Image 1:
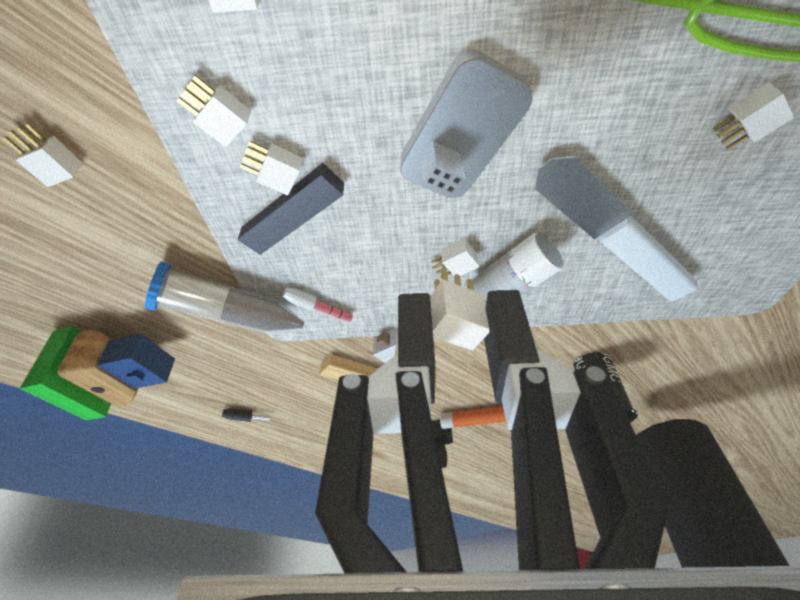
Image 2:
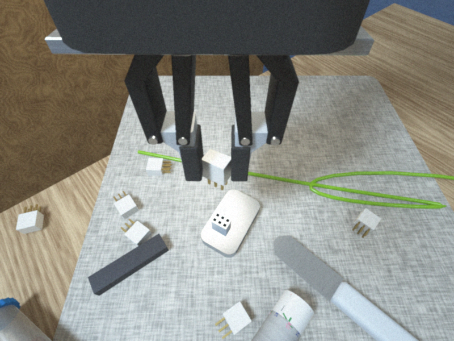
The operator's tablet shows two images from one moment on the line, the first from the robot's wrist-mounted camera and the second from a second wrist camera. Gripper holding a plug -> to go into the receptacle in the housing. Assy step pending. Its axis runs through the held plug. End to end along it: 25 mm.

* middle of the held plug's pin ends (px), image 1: (452, 280)
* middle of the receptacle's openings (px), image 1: (444, 181)
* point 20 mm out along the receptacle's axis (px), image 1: (448, 210)
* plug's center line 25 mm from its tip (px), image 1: (460, 333)
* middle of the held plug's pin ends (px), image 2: (217, 183)
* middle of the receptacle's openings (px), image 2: (221, 220)
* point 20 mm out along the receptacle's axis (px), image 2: (221, 210)
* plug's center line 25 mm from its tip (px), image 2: (216, 158)
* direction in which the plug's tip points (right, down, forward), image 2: [0.00, 0.66, 0.75]
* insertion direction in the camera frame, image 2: [-0.01, 0.56, 0.83]
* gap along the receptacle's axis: 5.98 cm
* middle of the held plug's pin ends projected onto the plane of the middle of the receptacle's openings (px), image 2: (219, 218)
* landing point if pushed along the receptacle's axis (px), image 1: (439, 179)

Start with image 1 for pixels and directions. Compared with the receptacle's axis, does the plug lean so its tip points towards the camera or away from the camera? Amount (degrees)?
away, 7°

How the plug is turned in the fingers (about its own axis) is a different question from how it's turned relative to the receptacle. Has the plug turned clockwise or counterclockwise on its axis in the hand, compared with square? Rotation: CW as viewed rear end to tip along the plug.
clockwise

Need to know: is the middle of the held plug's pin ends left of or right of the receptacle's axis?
left

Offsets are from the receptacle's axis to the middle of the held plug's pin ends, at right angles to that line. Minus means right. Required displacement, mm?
-1.8 mm

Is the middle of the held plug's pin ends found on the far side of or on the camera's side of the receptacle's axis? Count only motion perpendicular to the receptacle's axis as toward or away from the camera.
camera's side

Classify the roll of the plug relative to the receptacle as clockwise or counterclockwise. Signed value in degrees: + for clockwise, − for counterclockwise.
-1

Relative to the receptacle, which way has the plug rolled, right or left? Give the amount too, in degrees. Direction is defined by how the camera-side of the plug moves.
left, 1°
